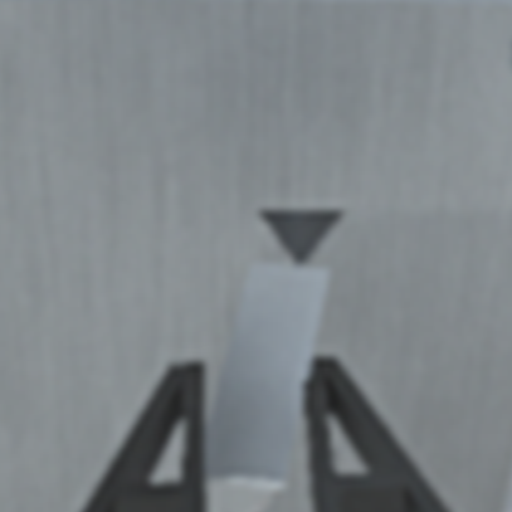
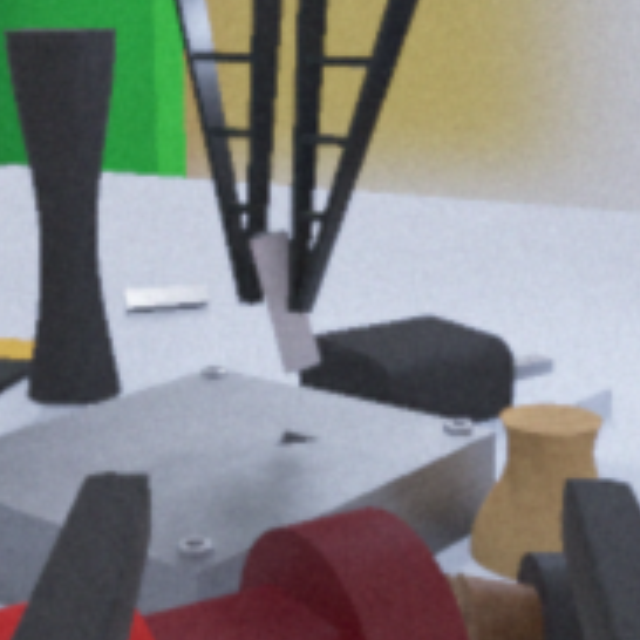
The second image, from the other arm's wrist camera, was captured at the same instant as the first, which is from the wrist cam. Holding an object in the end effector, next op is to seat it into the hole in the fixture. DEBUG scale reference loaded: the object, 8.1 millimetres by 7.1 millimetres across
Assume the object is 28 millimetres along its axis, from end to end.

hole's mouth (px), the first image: (300, 231)
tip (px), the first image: (291, 280)
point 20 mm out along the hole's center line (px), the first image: (310, 345)
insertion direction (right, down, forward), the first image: [-0.08, -0.63, 0.77]
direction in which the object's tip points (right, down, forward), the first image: [0.14, -0.71, 0.69]
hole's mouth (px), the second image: (294, 438)
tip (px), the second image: (298, 367)
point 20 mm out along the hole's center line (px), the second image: (293, 342)
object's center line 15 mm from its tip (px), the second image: (280, 297)
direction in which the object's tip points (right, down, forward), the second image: [0.24, 0.96, 0.12]
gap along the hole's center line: 13.6 mm
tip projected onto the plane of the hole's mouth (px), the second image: (299, 432)
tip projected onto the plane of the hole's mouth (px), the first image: (286, 206)

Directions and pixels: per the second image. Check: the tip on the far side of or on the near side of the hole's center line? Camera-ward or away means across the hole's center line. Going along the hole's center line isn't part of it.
far side

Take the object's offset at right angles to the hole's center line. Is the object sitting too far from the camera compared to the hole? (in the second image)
Yes

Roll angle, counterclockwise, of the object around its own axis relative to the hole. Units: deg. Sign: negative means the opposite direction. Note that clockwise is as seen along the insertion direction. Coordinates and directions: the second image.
3
